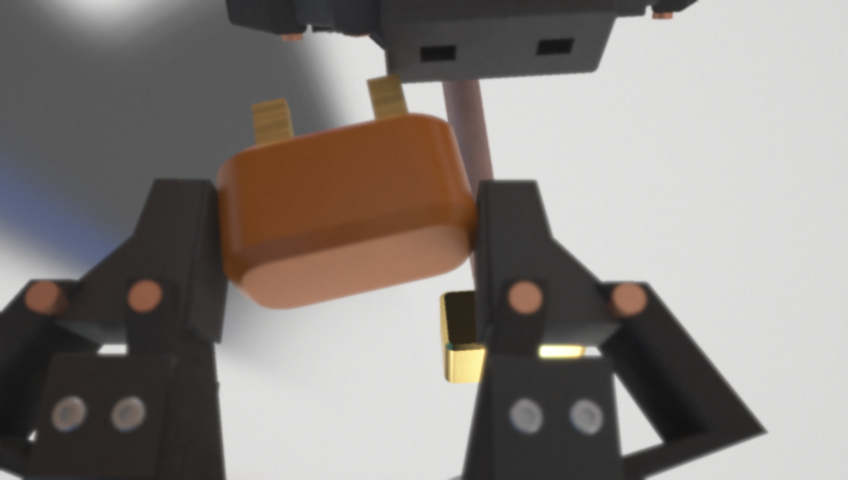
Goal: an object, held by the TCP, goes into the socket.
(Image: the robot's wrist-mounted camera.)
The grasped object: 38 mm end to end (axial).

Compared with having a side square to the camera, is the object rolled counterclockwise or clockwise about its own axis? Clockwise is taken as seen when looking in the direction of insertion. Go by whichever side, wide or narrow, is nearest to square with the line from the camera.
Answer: counterclockwise
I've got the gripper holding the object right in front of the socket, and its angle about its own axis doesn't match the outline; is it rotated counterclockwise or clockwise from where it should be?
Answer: It's rotated 4° counterclockwise from where it should be.
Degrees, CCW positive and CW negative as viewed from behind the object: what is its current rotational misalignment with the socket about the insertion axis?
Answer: 4°
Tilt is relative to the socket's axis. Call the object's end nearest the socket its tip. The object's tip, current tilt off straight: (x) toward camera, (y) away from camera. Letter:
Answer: y
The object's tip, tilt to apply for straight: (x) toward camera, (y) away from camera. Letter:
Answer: x
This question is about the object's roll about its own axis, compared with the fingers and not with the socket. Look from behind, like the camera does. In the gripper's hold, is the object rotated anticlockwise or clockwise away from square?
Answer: It's rotated anticlockwise by 4 degrees.
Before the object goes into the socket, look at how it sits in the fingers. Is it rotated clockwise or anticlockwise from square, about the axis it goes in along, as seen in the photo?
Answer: It's rotated anticlockwise from square.
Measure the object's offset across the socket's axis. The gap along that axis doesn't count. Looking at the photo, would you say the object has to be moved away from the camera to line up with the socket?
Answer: No
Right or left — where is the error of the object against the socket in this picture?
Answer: Left
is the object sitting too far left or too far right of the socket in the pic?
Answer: too far left
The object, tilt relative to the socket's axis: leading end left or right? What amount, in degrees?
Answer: left, 8°
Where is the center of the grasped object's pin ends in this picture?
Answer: (327, 93)
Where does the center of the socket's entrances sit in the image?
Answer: (496, 50)
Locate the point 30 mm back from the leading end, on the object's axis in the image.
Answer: (351, 227)
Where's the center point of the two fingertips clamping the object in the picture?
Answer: (350, 199)
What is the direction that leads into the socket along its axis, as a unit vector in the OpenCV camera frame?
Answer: [-0.07, -0.91, 0.40]
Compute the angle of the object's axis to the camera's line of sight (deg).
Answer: 49°
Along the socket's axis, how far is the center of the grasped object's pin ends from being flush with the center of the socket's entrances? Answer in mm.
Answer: 3.8 mm
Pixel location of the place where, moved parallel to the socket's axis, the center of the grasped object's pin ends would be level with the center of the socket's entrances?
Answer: (327, 77)
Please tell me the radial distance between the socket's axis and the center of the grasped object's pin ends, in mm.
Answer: 32.9 mm
